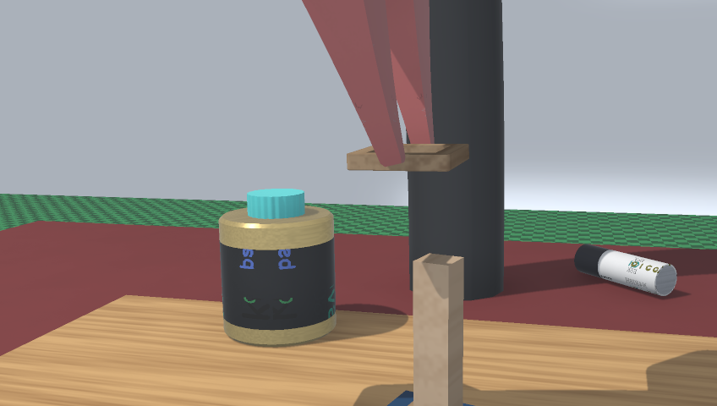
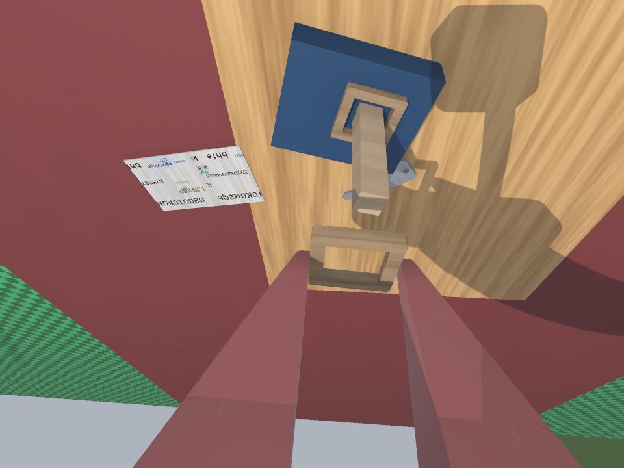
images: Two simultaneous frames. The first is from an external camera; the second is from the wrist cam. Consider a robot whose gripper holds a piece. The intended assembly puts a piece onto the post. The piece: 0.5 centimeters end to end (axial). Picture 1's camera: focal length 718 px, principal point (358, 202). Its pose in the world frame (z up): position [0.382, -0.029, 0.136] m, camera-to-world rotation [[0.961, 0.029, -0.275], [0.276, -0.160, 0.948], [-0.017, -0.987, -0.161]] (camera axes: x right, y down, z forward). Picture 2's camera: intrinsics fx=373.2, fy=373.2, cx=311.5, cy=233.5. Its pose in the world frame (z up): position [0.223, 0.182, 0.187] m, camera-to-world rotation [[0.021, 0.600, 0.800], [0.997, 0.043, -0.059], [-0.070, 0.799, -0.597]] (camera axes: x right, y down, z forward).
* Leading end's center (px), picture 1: (410, 164)
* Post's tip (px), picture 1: (438, 259)
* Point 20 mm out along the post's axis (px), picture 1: (438, 198)
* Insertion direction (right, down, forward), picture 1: [0.02, 0.99, 0.16]
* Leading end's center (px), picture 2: (354, 255)
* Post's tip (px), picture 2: (370, 204)
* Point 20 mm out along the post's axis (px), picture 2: (371, 242)
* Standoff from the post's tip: 32 mm
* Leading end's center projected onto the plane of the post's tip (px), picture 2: (354, 191)
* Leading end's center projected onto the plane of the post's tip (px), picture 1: (410, 263)

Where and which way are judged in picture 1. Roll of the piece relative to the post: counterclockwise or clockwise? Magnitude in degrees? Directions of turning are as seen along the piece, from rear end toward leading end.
11.3° counterclockwise

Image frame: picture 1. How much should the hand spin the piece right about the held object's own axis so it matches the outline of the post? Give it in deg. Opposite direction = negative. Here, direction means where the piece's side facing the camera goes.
-11.3

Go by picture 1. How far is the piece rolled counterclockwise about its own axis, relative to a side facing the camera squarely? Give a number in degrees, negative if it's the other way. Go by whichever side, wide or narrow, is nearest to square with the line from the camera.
-15.5

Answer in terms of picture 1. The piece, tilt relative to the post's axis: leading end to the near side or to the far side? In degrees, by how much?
0.8° to the far side

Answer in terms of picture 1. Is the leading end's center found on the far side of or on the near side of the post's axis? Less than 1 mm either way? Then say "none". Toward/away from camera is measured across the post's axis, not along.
Near side

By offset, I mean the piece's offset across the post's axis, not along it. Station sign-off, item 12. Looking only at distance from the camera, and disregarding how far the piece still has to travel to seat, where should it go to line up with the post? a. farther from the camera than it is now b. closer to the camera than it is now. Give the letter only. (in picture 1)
a

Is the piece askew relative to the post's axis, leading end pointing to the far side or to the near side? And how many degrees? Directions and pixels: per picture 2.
0.8° to the far side
